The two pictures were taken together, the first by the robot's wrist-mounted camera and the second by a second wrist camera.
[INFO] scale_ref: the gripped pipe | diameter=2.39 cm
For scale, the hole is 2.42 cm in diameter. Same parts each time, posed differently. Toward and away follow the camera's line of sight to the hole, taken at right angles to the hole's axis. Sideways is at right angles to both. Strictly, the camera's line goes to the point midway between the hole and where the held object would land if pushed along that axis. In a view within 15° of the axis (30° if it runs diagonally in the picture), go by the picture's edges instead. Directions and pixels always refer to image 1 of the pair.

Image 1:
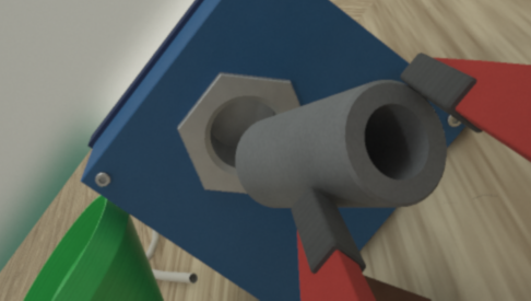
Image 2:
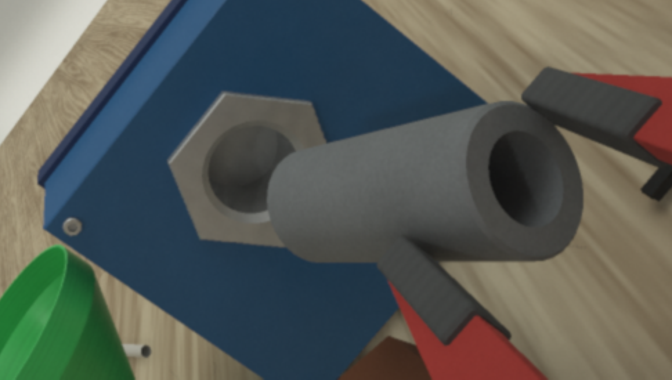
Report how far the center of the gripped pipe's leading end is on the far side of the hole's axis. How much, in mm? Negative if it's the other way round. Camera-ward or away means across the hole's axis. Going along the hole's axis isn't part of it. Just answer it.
-3.6
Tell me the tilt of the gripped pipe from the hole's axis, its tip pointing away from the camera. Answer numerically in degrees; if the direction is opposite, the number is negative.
19
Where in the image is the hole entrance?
[247, 136]

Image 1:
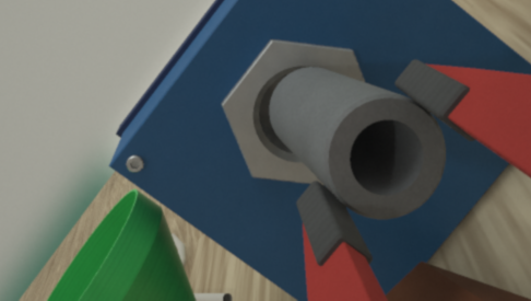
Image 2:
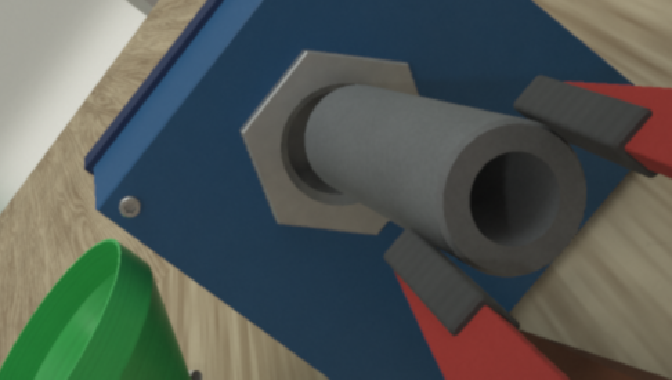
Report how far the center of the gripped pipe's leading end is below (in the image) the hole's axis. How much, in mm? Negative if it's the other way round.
-2.3
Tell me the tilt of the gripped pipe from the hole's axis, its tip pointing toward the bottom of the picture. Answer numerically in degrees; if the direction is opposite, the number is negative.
4
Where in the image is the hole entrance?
[302, 114]
